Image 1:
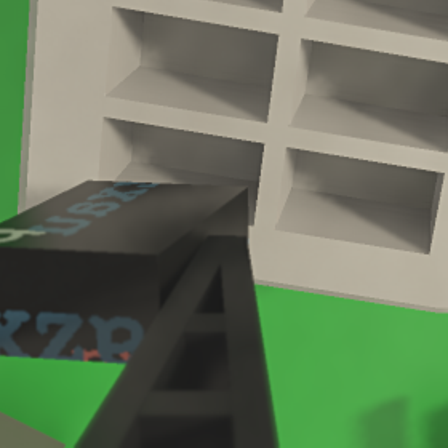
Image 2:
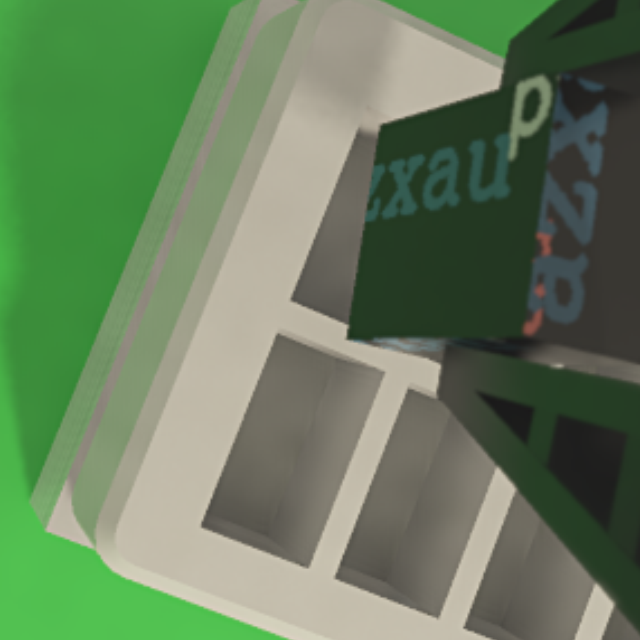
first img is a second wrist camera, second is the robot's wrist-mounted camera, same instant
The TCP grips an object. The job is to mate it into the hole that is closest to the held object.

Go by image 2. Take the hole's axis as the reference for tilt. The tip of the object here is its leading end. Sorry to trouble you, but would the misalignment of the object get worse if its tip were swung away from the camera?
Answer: No

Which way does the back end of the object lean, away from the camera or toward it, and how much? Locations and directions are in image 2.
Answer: Away from the camera, 10.0 degrees.

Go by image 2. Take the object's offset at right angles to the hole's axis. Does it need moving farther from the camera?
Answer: Yes.

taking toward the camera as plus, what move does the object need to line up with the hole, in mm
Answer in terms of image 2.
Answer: -2 mm

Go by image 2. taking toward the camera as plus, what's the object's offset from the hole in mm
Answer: +2 mm

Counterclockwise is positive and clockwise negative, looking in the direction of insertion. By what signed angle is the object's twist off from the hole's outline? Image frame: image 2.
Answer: +10.0°

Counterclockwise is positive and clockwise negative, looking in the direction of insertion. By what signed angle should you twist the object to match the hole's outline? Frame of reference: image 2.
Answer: -10.0°

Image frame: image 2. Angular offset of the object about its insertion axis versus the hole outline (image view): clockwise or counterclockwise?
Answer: counterclockwise

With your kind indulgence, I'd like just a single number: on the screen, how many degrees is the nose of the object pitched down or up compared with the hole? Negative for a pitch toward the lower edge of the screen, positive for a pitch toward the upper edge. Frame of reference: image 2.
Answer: -4.9°

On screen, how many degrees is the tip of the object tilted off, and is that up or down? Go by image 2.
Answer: 4.9°, down

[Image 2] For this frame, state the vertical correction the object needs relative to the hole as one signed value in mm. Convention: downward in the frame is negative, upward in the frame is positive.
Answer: +2 mm

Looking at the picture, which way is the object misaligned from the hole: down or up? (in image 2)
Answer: Down

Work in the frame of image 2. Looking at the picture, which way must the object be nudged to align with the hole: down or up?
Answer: Up
